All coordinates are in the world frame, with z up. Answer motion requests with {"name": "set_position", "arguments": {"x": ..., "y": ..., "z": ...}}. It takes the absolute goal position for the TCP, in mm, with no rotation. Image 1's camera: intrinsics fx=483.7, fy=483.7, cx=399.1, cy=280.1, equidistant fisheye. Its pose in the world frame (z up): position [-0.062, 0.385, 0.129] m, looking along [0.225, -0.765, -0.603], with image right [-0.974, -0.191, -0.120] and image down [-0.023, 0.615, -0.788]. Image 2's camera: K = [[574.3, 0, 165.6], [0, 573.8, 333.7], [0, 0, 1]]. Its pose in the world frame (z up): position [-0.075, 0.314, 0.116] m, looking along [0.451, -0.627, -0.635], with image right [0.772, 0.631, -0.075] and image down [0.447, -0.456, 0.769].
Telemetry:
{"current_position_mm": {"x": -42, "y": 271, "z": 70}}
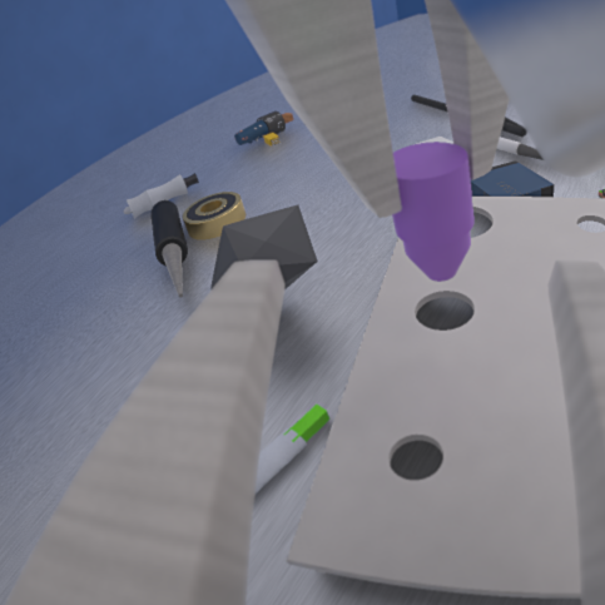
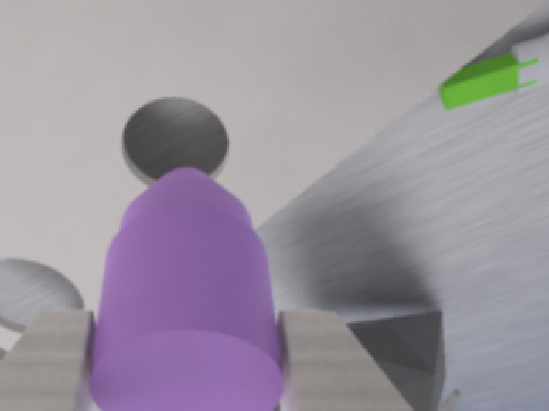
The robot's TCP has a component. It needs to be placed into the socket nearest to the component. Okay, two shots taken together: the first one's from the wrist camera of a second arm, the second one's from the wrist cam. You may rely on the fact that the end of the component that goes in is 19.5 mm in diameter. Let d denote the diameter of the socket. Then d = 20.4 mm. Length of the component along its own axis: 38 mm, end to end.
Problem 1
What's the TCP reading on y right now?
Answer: 271 mm
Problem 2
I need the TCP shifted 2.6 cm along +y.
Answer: {"name": "set_position", "arguments": {"x": -42, "y": 297, "z": 70}}
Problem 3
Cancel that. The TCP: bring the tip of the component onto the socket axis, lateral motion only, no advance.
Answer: {"name": "set_position", "arguments": {"x": -41, "y": 265, "z": 70}}
